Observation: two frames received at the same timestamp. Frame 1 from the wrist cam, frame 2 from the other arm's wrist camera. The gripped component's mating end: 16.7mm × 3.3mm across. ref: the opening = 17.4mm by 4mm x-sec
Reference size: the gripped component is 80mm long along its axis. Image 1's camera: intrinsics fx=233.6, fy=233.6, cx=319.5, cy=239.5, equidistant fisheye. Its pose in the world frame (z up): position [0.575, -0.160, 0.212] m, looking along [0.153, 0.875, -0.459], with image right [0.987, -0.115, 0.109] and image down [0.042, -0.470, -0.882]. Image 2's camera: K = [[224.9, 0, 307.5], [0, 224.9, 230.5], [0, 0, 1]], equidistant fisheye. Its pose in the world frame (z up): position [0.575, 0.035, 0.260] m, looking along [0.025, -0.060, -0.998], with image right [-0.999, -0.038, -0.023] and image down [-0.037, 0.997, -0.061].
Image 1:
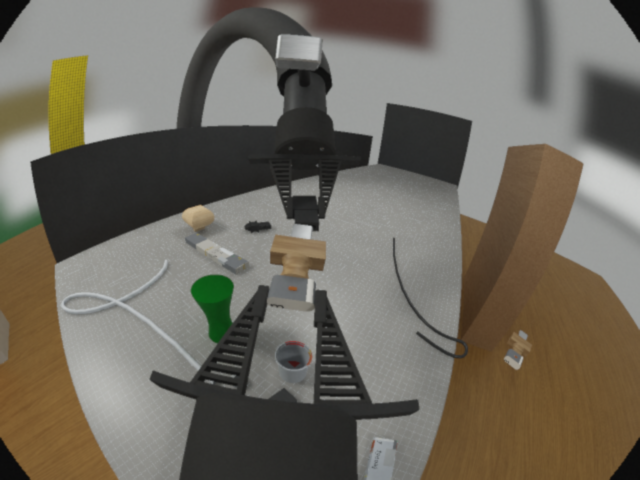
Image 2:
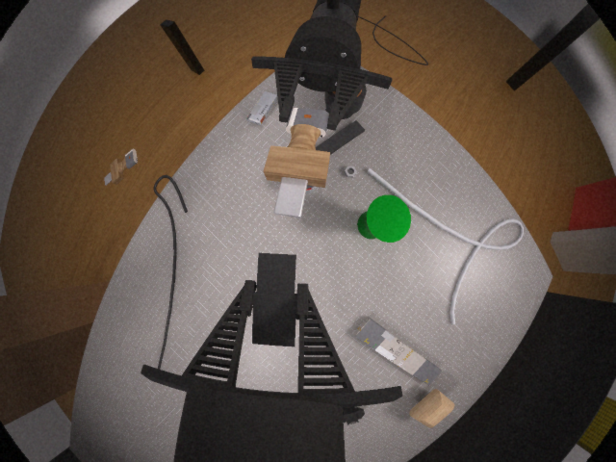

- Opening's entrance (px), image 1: [307, 227]
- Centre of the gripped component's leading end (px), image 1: [302, 226]
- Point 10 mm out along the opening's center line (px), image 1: [307, 232]
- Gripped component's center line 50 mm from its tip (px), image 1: [296, 268]
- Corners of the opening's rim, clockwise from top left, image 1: [297, 225], [316, 225], [315, 228], [297, 228]
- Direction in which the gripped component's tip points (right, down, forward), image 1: [0.03, -0.61, 0.79]
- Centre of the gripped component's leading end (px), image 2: [287, 215]
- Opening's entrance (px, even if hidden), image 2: [277, 254]
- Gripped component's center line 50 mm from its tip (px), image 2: [302, 145]
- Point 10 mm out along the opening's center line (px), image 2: [278, 238]
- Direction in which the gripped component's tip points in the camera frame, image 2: [-0.17, 0.96, -0.23]
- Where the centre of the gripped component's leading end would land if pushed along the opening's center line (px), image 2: [284, 252]
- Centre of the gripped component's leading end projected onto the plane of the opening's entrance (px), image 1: [301, 213]
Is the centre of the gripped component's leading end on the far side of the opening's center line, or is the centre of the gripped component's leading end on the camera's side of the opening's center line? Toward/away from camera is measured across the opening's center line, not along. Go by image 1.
Camera's side
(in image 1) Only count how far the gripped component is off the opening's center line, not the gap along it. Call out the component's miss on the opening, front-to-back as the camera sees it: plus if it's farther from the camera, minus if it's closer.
-14.8 mm
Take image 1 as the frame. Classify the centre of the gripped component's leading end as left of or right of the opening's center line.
Left
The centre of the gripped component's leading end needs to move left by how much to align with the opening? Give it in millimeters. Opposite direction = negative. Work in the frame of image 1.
-3.8
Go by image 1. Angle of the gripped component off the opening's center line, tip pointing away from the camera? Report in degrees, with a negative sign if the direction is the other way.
-1
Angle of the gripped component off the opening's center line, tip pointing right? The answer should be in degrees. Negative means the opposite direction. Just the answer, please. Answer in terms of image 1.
+8
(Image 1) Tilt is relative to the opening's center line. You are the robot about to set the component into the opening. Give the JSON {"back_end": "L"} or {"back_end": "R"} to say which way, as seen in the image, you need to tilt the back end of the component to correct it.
{"back_end": "R"}
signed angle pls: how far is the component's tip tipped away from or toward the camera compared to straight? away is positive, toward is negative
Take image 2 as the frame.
-2°
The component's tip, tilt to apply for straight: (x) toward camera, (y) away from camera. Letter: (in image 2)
y
